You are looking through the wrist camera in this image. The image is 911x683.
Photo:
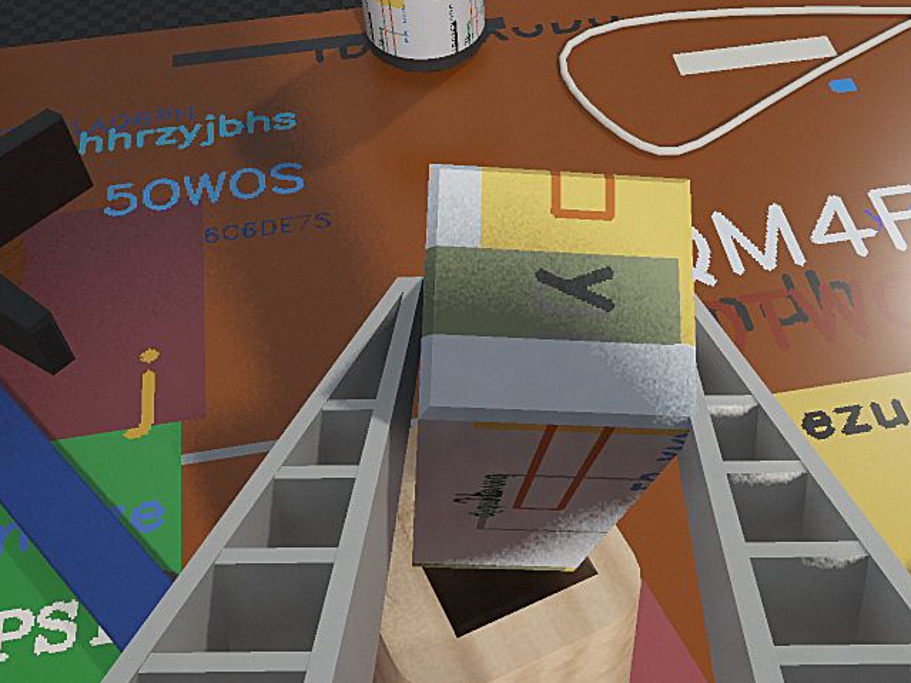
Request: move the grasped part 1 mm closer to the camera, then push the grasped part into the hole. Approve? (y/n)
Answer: No. That move goes the wrong way. Tilt the grasped part's rear end 5 degrees left and 21 degrees farther from the camera, pivoting on its tip. Turn it 26 degrees counterclockwise, as seen from its rear end. Move the grasped part 1 mm farther from the camera. Then guide it straight in.
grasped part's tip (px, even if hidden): [494, 490]
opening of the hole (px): [495, 544]
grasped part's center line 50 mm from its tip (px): [530, 382]
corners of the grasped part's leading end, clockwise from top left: [424, 417], [567, 422], [566, 565], [418, 561]
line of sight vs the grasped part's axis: 13 degrees
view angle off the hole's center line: 31 degrees
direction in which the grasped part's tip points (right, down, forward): [-0.11, 0.32, 0.94]
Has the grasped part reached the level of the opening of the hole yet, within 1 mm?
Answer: no
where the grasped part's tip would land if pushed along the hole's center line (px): [498, 550]
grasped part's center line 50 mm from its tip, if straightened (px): [477, 231]
